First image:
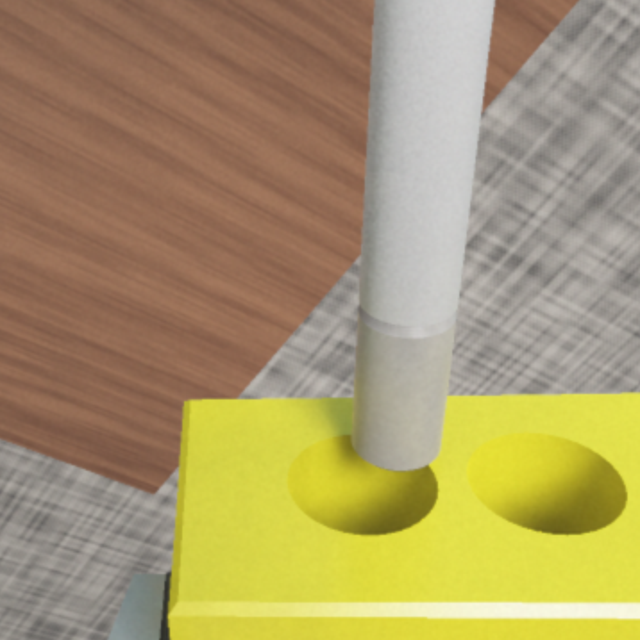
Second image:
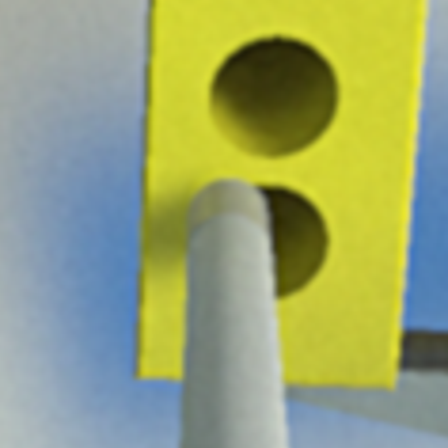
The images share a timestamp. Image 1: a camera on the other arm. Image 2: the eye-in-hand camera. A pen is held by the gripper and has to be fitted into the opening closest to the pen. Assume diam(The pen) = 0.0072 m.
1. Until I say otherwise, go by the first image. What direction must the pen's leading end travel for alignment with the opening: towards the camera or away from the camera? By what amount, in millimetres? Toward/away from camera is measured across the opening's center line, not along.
4.1 mm towards

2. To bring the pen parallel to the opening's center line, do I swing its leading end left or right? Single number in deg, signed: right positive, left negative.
0

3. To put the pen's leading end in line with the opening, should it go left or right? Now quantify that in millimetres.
2.4 mm left
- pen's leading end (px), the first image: (394, 450)
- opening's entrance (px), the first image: (361, 481)
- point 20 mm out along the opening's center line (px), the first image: (375, 263)
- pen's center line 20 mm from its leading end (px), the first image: (413, 236)
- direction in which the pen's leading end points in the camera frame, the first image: [0.06, 0.84, 0.54]
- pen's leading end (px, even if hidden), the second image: (227, 211)
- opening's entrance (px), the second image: (264, 243)
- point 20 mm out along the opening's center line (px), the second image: (270, 307)
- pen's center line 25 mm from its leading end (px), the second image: (229, 290)
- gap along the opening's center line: 0.2 mm
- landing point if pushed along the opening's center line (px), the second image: (227, 211)
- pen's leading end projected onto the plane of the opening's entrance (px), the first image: (394, 451)
